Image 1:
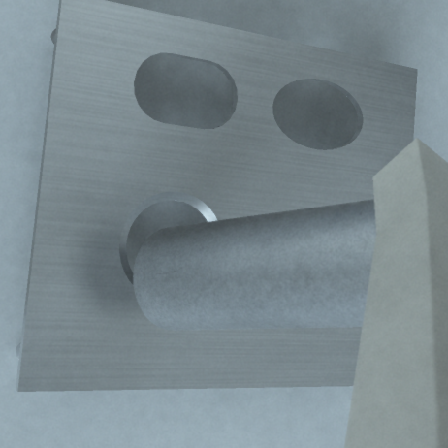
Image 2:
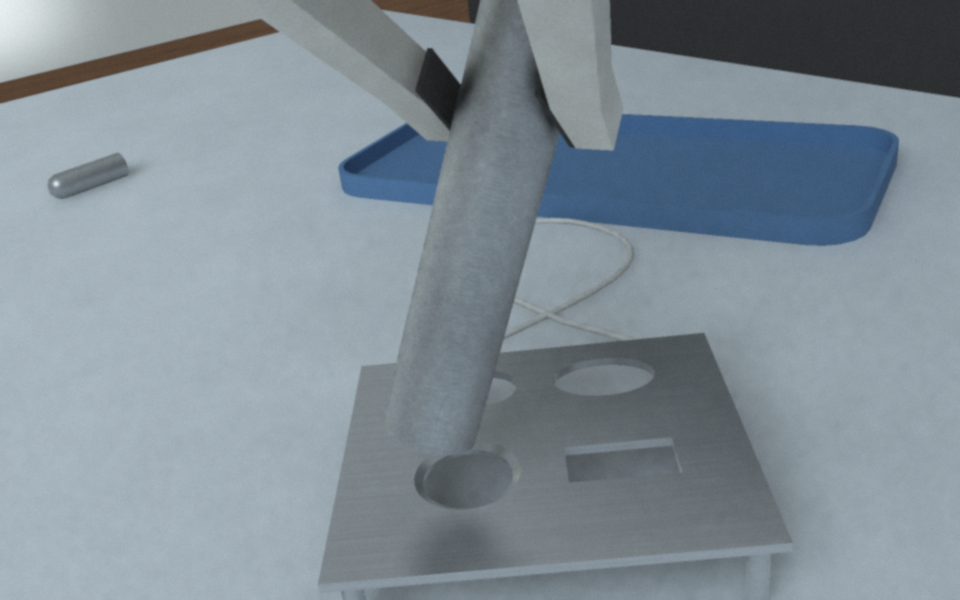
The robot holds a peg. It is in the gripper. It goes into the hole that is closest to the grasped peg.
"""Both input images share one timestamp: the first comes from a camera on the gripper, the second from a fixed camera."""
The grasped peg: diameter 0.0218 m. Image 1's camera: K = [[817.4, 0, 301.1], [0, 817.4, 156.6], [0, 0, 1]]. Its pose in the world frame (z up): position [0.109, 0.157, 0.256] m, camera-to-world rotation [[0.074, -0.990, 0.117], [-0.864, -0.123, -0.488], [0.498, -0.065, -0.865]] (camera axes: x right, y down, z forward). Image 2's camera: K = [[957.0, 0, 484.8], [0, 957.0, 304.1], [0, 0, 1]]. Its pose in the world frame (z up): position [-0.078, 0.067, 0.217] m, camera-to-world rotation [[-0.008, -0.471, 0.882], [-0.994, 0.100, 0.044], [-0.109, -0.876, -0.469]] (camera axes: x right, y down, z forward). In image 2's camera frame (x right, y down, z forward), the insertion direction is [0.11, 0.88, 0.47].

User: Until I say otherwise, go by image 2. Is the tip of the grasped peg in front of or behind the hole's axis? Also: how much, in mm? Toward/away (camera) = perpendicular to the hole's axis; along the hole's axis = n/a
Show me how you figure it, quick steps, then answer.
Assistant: Image 2: tip at (429, 429), hole at (467, 473)
Image 1: tip at (173, 278), hole at (173, 246)
Let g be the gap along the axis, d the offset away from image 2's camera, and s the offset to the right in image 2
s ≈ -7.2 mm
In image 2 it looks 11.1 mm out along the axis: 0.79 g + 0.61 d + 0.01 s = 11.1
In image 1 it looks 6.7 mm across the axis (down is positive): -0.99 d - 0.13 s = 6.7
Solving: g = 18.6 mm, d = -5.8 mm
So: 5.8 mm in front
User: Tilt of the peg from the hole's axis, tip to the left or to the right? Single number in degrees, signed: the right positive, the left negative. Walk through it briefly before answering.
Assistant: Tip at (429, 429)
50 mm back along its center line: (481, 224)
If it were straight, that would be at (396, 229)
The difference has a component of 85.8 px to the right
At about 4.82 px/mm, that's 85.8 / 4.82 = 17.8 mm
Its back end leans asin(17.8 / 50) = 21° that way, so its tip points to the left
So: -21
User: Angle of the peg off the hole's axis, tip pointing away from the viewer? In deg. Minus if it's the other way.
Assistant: -5
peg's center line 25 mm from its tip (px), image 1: (260, 271)
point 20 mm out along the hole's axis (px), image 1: (206, 249)
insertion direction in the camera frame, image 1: [-0.50, 0.06, 0.86]
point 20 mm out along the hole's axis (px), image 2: (457, 405)
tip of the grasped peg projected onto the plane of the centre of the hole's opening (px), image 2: (440, 493)
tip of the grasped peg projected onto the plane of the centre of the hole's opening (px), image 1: (144, 273)
